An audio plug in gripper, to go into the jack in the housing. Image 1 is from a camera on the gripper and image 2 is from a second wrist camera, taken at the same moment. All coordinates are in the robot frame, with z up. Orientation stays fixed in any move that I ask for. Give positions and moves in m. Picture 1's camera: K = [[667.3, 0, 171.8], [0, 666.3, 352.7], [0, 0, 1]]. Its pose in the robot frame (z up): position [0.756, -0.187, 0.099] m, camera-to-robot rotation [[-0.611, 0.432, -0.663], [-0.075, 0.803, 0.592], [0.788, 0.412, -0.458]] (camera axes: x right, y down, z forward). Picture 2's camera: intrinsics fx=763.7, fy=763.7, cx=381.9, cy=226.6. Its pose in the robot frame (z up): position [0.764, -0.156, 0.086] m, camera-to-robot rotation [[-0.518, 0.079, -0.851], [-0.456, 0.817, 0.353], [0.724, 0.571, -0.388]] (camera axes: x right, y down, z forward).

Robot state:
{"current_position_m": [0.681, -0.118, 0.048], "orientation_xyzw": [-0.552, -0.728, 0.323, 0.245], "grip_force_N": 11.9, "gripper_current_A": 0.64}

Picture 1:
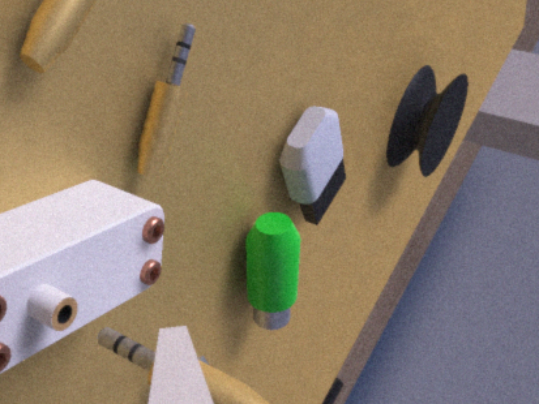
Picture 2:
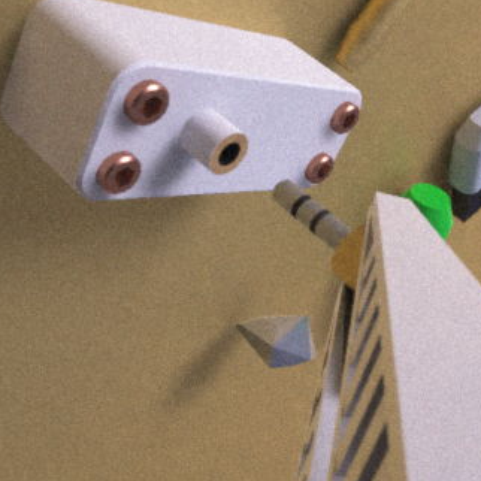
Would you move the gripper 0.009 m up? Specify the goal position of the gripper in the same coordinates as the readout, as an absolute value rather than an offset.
[0.681, -0.118, 0.057]

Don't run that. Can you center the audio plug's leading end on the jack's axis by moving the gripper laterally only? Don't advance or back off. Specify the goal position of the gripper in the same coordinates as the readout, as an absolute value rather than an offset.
[0.679, -0.116, 0.048]
